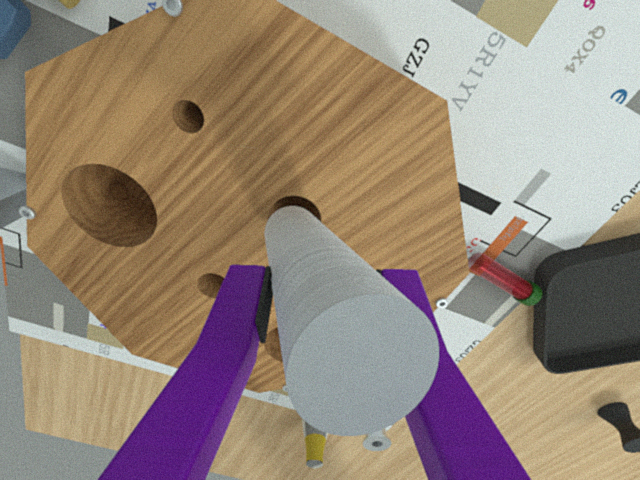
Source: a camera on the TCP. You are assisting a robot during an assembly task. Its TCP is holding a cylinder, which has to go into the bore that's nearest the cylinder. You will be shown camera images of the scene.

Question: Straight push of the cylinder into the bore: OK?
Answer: Not yet. Tilt the cylinder's tail end 9.0° left and 19.6° away from the camera, pivoting on its tip. Then slide it straight in.
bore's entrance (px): [294, 220]
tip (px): [292, 233]
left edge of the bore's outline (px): [268, 214]
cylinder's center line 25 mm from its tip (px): [300, 247]
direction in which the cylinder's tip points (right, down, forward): [-0.20, -0.23, 0.95]
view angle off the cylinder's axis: 14.0°
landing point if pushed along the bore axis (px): [294, 220]
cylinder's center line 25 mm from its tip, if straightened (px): [285, 266]
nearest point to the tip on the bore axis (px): [292, 233]
